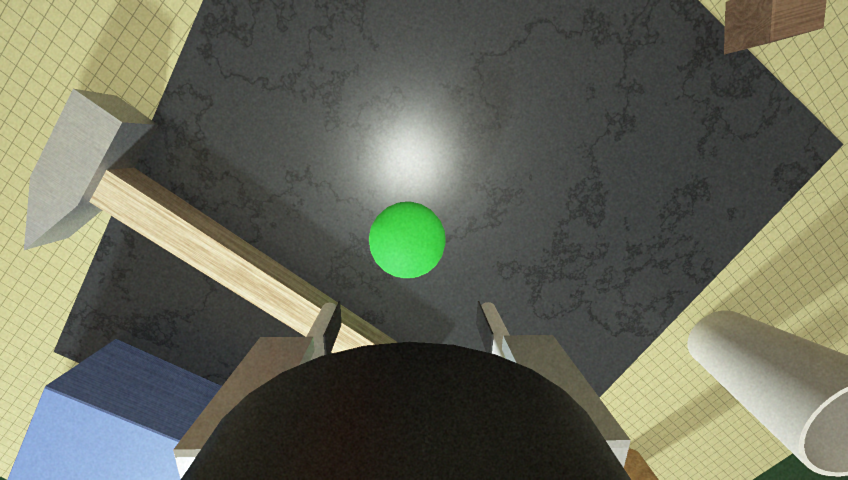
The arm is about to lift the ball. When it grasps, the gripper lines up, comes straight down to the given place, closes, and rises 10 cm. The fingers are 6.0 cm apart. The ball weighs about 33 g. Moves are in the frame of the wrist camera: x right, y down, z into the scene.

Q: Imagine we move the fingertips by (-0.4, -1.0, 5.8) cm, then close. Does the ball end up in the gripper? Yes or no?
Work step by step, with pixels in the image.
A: Open fingertips: (358, 275) and (455, 275)
Their height above the table: 3.0 cm
Way in: clear.
The fingers overlap it by 1.1 cm from their tips.
They meet a corner or a slope.
That's too steep for friction to hold.
Answer: No
